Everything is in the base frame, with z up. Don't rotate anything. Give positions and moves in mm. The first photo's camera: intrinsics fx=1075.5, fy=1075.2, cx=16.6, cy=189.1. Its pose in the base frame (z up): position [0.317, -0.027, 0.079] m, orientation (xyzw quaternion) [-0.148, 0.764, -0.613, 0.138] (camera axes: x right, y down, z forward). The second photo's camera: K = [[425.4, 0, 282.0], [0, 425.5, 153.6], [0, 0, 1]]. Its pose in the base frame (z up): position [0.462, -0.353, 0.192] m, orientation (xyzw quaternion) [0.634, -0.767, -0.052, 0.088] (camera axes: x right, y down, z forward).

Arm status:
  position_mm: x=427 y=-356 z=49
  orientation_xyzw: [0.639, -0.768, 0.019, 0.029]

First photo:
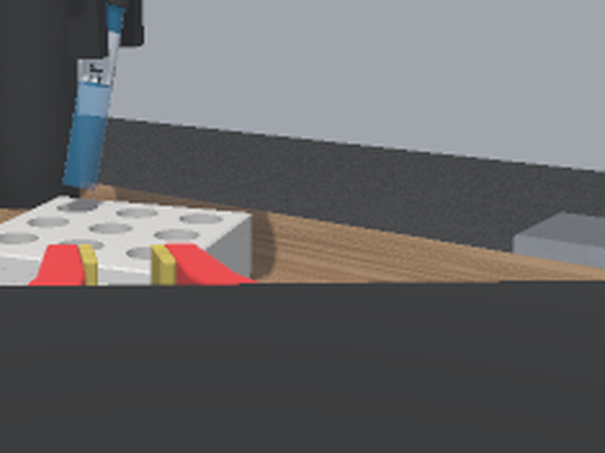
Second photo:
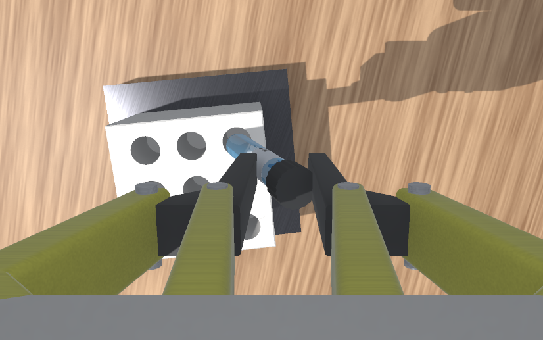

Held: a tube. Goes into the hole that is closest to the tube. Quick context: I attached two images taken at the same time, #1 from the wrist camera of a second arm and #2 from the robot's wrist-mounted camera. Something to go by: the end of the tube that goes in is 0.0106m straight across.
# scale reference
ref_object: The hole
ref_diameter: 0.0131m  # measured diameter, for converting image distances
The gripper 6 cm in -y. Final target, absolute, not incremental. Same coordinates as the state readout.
x=427 y=-416 z=49

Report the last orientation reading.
[0.639, -0.768, 0.019, 0.029]
